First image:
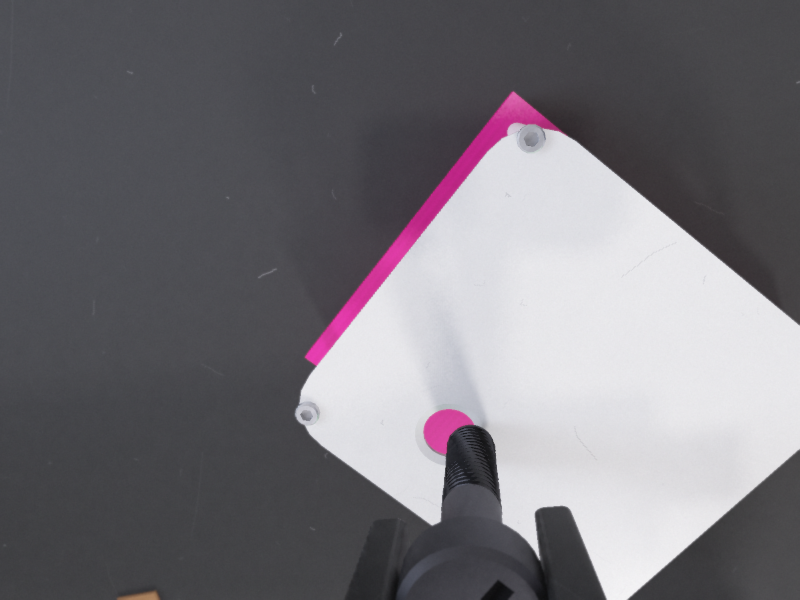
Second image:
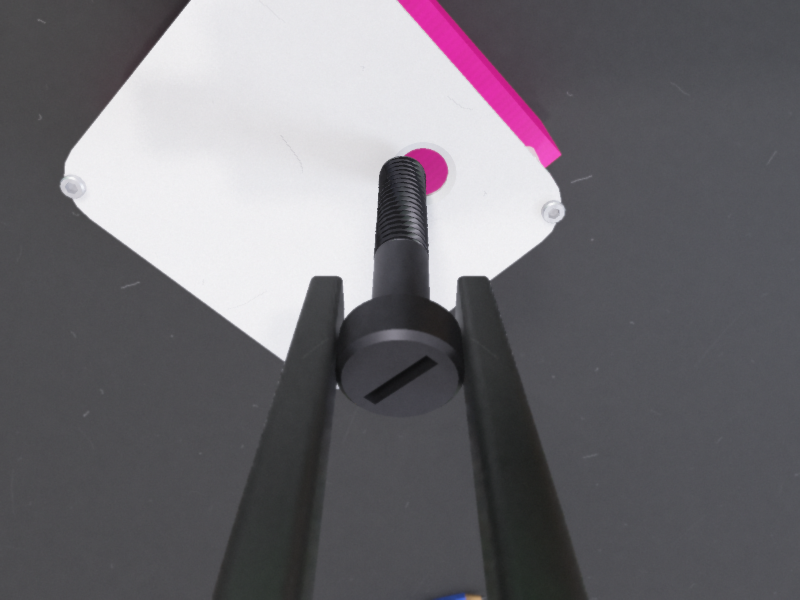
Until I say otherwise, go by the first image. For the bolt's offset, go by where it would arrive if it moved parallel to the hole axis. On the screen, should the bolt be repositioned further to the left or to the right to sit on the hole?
It should be repositioned further to the left.

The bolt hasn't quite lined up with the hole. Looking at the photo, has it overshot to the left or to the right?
It has overshot to the right.

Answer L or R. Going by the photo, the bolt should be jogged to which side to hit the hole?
L

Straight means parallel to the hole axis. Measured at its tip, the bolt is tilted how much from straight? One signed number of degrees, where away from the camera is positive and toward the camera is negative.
+7.9°

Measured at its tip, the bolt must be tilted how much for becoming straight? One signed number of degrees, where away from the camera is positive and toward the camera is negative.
-7.9°

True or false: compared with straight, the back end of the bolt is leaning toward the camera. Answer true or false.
true

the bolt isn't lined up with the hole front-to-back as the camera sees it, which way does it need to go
forward, toward the camera
